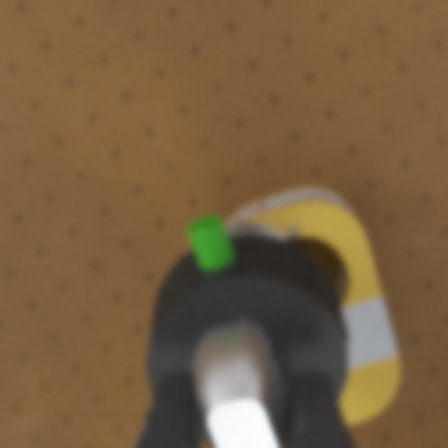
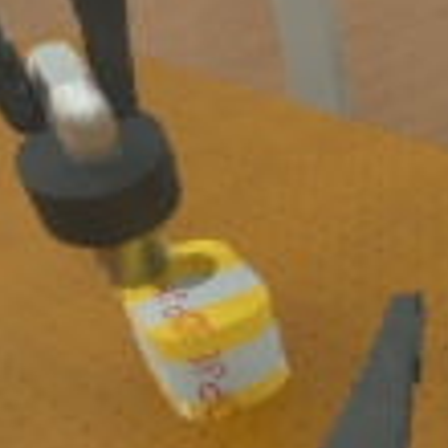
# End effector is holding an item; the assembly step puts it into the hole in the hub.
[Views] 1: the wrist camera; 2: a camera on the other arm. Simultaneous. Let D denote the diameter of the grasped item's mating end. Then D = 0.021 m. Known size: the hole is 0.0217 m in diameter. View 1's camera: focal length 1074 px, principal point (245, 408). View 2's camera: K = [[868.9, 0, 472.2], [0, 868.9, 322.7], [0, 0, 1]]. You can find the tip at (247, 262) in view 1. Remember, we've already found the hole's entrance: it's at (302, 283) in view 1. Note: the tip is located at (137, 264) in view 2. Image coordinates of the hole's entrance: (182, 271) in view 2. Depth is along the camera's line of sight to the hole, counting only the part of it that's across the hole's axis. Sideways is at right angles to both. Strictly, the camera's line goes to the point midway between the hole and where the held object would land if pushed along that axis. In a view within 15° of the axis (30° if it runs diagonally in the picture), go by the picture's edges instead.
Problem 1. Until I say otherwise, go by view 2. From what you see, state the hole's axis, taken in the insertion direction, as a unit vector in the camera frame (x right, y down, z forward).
[0.07, 0.81, 0.59]

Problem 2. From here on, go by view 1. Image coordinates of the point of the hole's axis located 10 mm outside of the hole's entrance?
(304, 293)

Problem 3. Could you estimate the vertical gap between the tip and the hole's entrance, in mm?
2.8

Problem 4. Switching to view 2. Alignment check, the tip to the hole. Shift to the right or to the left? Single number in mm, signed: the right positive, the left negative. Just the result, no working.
11.7

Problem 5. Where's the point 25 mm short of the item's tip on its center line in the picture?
(113, 203)

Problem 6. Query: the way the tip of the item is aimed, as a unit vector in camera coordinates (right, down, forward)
[-0.02, 0.64, 0.77]

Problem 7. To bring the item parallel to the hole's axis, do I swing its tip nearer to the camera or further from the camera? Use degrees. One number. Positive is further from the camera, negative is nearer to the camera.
-15.3

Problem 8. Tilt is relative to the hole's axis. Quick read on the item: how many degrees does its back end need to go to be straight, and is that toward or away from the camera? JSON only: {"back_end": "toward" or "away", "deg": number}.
{"back_end": "away", "deg": 15.3}

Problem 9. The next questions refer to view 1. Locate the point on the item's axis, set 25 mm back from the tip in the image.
(247, 317)

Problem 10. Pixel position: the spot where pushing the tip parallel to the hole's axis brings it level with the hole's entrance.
(247, 260)

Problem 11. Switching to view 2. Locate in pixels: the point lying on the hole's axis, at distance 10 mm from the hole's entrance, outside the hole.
(173, 243)

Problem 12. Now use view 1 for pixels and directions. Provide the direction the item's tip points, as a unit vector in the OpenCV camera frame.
[0.00, -0.56, 0.83]

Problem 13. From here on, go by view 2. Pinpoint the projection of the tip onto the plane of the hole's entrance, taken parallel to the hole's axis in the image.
(140, 272)

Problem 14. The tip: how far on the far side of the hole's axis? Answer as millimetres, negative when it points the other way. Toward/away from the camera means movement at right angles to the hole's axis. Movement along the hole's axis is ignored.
6.9

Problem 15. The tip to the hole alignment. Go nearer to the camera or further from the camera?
Nearer
